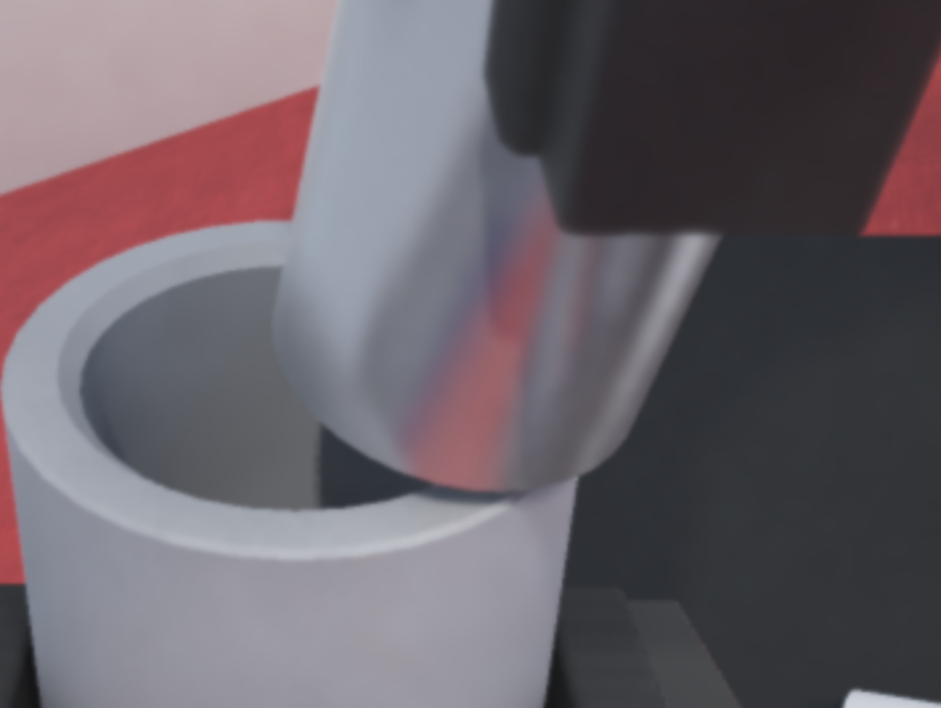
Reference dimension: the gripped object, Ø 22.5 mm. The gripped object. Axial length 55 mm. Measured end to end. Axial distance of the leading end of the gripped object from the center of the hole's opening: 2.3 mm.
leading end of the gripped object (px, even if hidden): (449, 370)
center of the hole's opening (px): (296, 356)
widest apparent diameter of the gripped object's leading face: 304 px
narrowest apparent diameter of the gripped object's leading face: 202 px
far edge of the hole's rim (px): (309, 250)
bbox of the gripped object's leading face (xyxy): [301, 271, 595, 486]
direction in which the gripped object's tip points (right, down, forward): [-0.17, 0.73, 0.66]
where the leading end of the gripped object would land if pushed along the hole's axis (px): (446, 400)

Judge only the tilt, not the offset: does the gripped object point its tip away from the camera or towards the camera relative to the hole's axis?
away

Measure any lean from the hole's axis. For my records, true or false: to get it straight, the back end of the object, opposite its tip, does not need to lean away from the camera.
False

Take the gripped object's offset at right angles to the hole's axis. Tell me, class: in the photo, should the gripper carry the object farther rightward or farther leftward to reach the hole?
It should carry it farther leftward.

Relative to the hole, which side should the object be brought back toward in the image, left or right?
Left

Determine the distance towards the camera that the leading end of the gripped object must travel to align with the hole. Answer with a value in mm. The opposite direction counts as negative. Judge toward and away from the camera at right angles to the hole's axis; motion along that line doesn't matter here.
-4.1

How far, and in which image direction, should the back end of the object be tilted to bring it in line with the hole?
10° to the left

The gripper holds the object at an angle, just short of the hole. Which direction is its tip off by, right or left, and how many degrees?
Left, 10 degrees
